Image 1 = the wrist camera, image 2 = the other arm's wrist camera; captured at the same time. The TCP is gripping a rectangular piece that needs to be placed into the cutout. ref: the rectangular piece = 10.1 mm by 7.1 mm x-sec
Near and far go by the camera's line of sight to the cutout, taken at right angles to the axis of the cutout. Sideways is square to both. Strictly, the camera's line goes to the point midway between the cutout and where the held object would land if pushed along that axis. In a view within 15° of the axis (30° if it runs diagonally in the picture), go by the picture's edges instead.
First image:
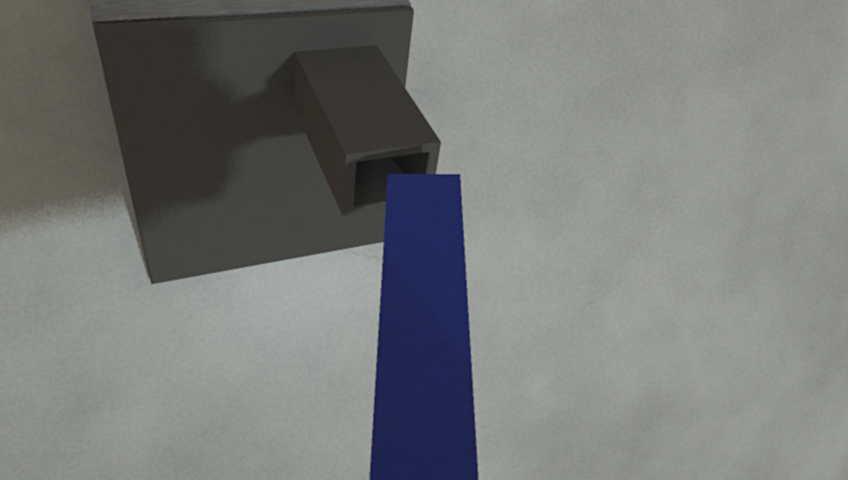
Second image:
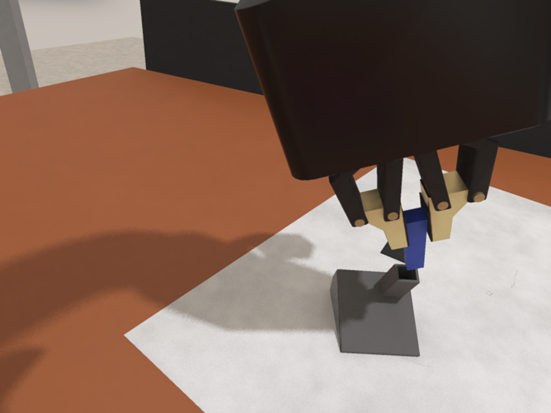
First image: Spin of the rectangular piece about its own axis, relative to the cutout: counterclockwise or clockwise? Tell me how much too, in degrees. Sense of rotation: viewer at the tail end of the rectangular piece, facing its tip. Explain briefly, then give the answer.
Across its tip, its midline runs from [388, 193] to [459, 193]
Matched to the cutout, that would run from [388, 190] to [459, 196]
So it's rolled about 7° counterclockwise
So: counterclockwise, 7°
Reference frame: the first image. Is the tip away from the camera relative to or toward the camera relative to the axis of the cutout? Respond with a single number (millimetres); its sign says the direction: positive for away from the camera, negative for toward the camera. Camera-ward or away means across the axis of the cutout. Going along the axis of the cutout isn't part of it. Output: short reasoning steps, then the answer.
The first image: tip at [423, 193], cutout at [391, 180]
The second image: tip at [414, 263], cutout at [407, 273]
Let g be the gap along the axis, d the offset away from the first image's camera, and s the offset to the right in the first image
s ≈ 3.2 mm
In the first image it looks 3.9 mm out along the axis: 0.69 g + 0.72 d - 0.02 s = 3.9
In the second image it looks -1.3 mm across the axis (down is positive): 0.97 d + 0.24 s = -1.3
Solving: g = 8.0 mm, d = -2.1 mm
So: -2.1
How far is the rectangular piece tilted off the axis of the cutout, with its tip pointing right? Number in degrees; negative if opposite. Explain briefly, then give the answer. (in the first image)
Tip at [423, 193]
30 mm back along its center line: [423, 370]
If it were straight, that would be at [520, 358]
The difference has a component of 89.3 px left
At about 8.93 px/mm, that's 89.3 / 8.93 = 10.0 mm
Its tail end leans asin(10.0 / 30) = 19° that way, so its tip points right
So: +19
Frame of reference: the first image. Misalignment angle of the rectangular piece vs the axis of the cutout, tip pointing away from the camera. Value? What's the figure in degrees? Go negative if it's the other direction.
+9
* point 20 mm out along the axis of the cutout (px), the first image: [441, 271]
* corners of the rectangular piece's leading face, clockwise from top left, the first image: [387, 174], [460, 174], [458, 212], [389, 212]
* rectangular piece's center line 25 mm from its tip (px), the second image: [414, 248]
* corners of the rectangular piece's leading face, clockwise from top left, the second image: [404, 259], [420, 256], [423, 267], [407, 270]
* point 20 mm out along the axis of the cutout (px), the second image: [419, 261]
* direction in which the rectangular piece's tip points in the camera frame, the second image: [0.30, 0.47, 0.83]
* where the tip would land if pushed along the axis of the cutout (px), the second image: [409, 268]
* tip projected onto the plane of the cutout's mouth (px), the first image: [404, 160]
